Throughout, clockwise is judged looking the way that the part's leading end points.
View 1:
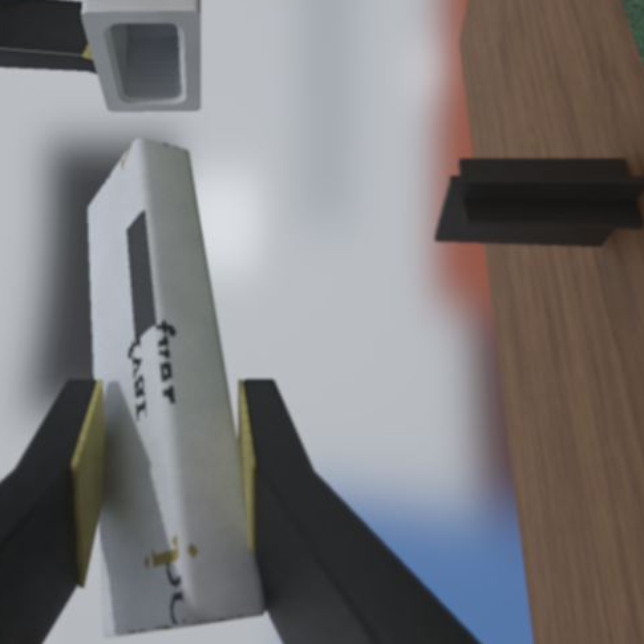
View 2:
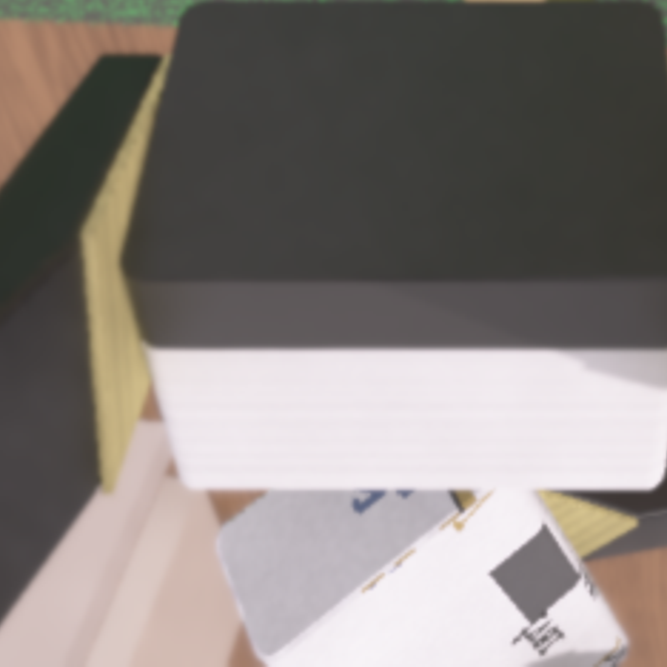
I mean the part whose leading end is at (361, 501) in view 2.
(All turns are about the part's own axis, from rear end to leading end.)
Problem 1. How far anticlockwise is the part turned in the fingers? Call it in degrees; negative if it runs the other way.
-30
